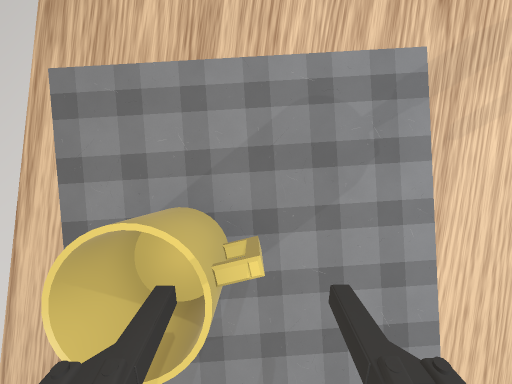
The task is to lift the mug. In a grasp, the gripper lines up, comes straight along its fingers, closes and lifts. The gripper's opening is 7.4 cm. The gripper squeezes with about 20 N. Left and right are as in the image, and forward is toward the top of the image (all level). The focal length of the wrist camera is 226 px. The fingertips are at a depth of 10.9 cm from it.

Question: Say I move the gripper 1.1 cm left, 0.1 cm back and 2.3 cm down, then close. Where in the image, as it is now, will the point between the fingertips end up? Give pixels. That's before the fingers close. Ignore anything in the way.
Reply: (234, 277)

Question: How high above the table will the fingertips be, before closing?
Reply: 6.6 cm

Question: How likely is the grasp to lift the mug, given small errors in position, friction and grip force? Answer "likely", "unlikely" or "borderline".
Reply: likely

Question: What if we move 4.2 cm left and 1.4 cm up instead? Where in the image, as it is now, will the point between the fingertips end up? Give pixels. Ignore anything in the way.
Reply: (153, 311)

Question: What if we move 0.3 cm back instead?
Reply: (253, 299)
